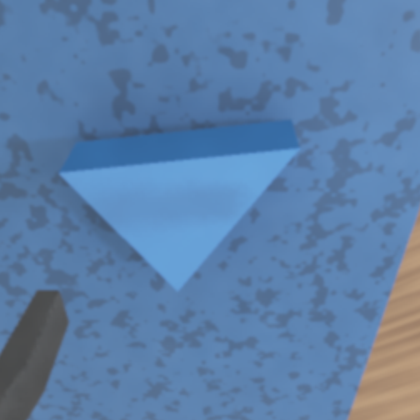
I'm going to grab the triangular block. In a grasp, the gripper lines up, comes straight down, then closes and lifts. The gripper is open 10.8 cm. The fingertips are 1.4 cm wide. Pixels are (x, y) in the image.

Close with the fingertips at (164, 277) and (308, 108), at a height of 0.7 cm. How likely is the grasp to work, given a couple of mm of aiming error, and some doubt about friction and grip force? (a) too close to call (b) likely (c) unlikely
b
